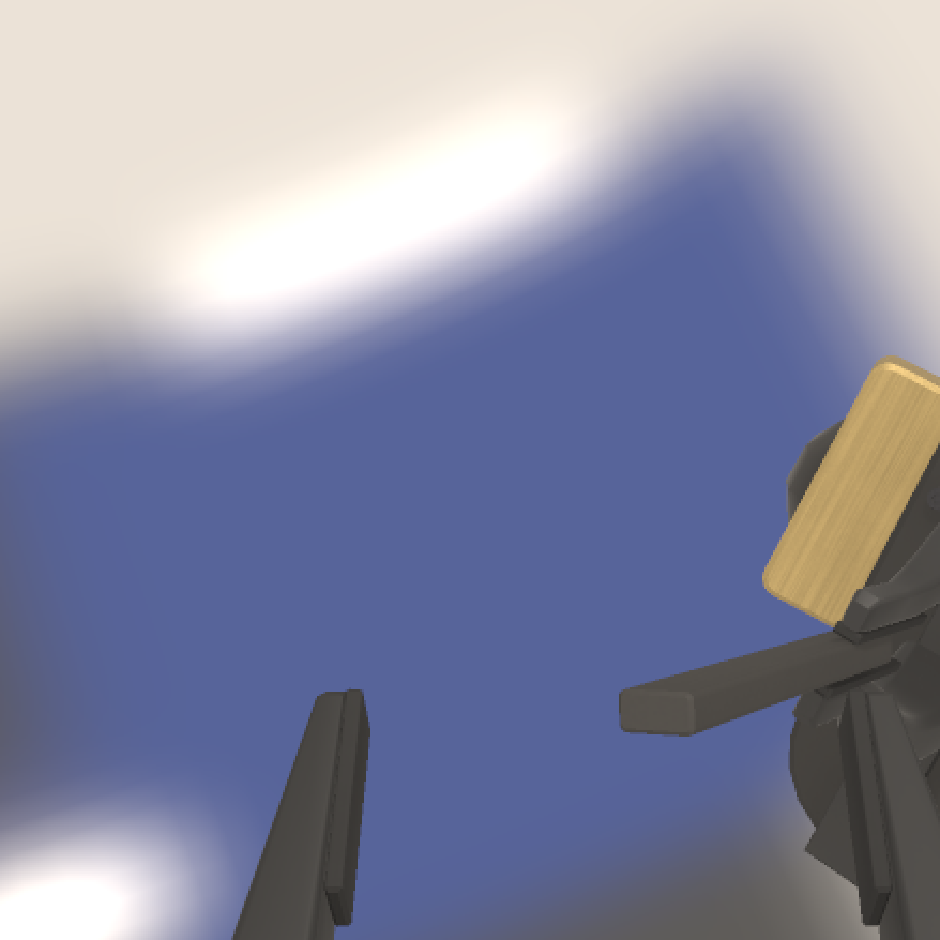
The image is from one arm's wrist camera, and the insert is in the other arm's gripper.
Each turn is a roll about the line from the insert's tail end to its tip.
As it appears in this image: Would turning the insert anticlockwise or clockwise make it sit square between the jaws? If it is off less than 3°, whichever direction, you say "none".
Clockwise
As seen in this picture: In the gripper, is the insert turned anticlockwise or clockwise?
Anticlockwise
